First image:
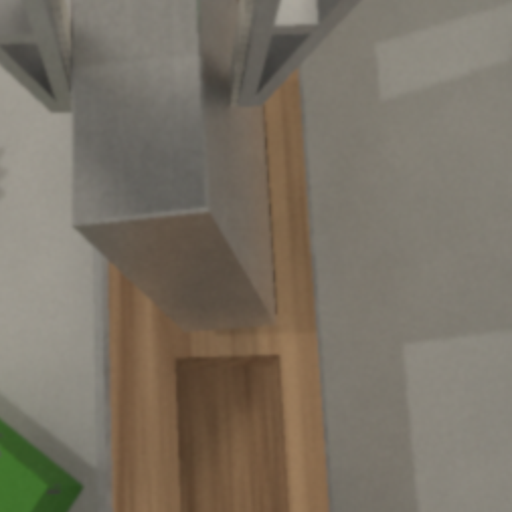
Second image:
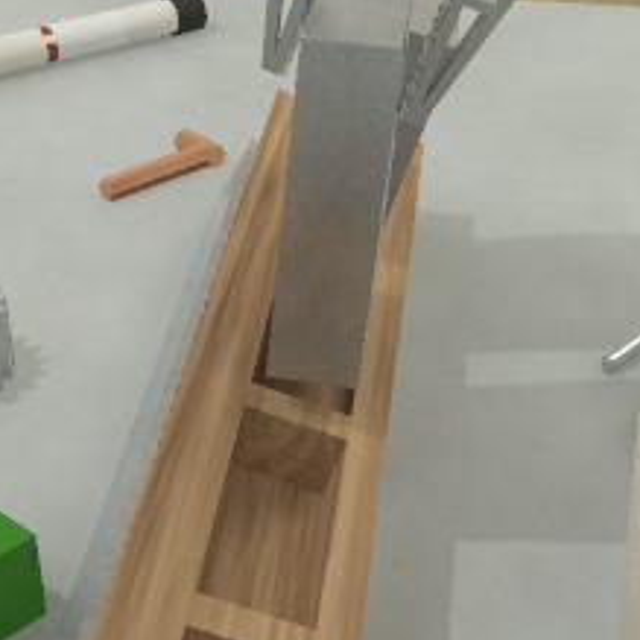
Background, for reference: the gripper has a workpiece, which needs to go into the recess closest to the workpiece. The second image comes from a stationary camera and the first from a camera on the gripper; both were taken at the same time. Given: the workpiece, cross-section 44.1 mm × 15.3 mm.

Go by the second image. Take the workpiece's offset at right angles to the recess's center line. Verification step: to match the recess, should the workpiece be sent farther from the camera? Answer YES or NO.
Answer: YES
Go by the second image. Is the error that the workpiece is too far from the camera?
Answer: No
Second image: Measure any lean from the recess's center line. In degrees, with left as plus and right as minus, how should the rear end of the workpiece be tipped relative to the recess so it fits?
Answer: -13°
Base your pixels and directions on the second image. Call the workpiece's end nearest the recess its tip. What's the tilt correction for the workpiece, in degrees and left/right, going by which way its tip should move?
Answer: 13° left
